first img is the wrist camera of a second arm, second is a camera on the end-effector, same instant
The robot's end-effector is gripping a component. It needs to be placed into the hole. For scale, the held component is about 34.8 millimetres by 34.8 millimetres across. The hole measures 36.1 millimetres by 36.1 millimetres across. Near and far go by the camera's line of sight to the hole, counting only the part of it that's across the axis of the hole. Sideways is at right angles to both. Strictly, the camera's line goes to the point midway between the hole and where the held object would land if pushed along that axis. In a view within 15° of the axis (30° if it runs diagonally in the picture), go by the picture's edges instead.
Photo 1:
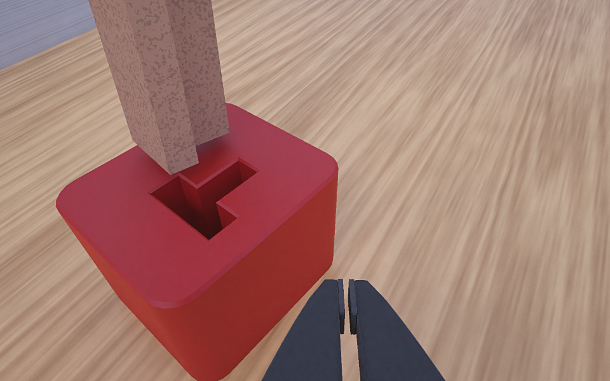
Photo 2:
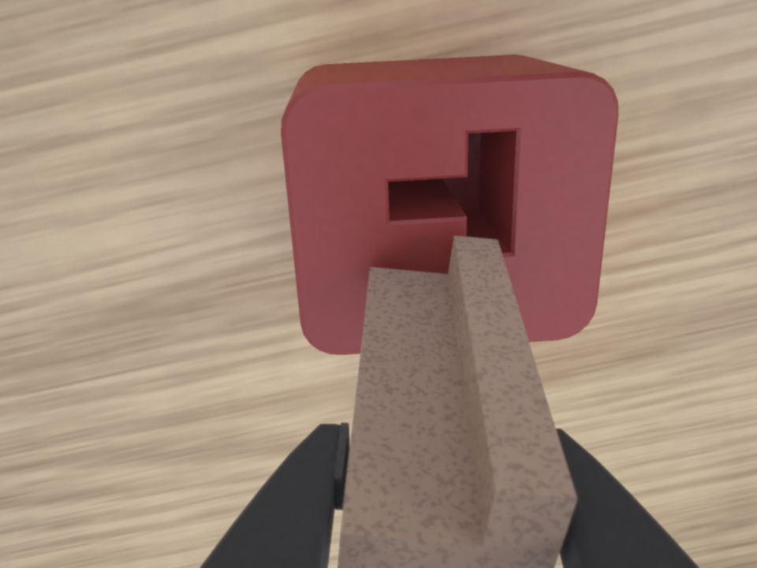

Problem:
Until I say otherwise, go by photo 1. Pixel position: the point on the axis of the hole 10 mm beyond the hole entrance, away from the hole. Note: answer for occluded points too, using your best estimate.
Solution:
(209, 169)
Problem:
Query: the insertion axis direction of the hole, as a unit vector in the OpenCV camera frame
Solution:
[0.02, 0.70, 0.71]
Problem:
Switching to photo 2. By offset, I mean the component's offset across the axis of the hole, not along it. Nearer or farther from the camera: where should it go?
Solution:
nearer
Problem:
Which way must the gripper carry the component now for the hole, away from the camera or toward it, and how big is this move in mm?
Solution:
Toward the camera, 19.8 mm.
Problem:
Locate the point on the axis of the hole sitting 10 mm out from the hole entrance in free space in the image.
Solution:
(458, 209)
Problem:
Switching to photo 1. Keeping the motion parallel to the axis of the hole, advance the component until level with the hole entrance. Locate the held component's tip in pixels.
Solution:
(191, 152)
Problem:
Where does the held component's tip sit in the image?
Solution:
(188, 141)
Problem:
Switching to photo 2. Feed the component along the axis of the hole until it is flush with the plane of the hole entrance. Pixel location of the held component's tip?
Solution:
(425, 280)
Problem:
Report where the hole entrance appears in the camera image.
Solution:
(451, 198)
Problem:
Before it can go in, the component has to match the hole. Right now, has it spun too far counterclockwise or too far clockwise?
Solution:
clockwise
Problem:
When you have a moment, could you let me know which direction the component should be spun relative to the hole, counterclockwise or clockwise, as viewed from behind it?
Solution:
Counterclockwise
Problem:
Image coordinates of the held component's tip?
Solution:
(427, 288)
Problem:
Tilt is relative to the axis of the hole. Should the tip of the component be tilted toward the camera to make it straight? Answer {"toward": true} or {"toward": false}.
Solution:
{"toward": false}
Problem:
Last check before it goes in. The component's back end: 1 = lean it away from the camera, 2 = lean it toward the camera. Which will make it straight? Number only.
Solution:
2
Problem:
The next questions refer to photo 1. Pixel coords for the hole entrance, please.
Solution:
(214, 187)
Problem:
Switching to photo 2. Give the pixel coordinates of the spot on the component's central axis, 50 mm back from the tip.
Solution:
(434, 397)
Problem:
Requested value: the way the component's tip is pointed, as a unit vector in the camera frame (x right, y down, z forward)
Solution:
[0.05, -0.48, 0.88]
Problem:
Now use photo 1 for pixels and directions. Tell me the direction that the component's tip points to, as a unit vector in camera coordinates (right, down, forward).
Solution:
[0.01, 0.79, 0.62]
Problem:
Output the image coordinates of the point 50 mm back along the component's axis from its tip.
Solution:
(162, 18)
